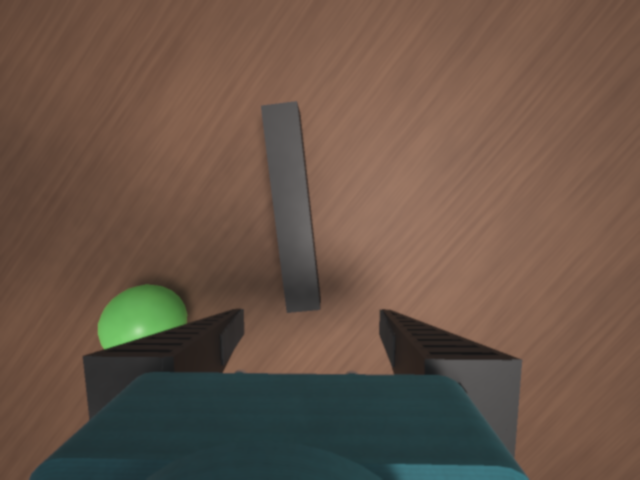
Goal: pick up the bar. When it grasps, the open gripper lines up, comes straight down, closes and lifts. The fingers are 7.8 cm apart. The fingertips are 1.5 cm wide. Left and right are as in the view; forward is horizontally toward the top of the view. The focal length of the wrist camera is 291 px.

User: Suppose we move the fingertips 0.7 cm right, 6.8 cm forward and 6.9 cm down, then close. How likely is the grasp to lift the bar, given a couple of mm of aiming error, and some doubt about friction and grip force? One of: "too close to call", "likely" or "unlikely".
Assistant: too close to call

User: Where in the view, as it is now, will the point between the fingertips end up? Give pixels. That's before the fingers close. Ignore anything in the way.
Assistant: [325, 203]

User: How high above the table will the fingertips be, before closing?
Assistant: 0.8 cm
